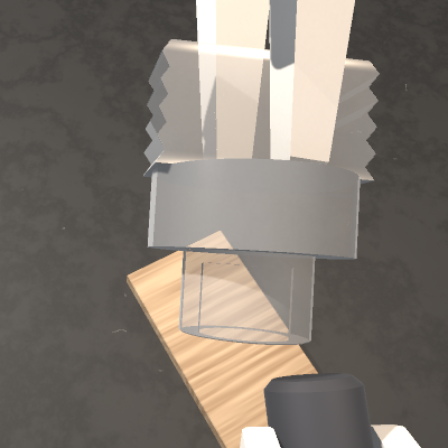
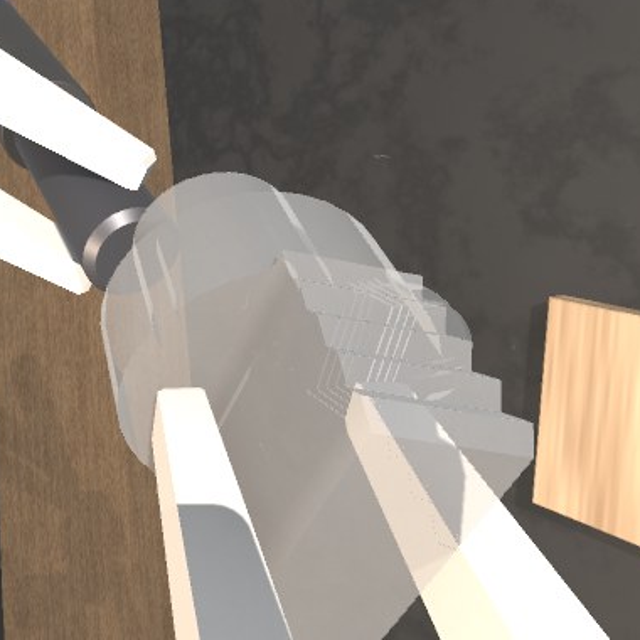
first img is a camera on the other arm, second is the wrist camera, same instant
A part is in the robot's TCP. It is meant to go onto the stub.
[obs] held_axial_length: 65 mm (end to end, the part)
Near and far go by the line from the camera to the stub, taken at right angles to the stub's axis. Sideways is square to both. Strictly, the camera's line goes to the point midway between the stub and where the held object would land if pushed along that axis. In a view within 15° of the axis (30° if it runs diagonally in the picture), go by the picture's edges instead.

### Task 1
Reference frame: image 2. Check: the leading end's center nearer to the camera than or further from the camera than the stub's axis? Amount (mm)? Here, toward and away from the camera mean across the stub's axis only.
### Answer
Nearer, 1.3 mm
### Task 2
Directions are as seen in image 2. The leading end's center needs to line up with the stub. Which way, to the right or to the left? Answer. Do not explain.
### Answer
Left
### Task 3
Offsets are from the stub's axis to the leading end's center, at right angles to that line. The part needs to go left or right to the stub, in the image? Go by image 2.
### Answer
Left
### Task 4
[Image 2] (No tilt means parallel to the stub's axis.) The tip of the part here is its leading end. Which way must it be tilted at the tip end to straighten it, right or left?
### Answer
left
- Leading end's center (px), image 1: (243, 334)
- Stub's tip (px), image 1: (311, 377)
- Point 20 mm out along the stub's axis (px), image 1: (298, 287)
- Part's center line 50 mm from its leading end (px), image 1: (254, 126)
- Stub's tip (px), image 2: (135, 257)
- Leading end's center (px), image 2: (212, 239)
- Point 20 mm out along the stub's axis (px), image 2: (175, 318)
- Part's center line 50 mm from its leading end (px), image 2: (308, 466)
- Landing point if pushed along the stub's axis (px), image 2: (189, 212)
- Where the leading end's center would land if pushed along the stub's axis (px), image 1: (248, 379)
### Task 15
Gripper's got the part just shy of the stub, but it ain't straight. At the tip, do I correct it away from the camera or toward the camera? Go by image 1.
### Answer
Toward
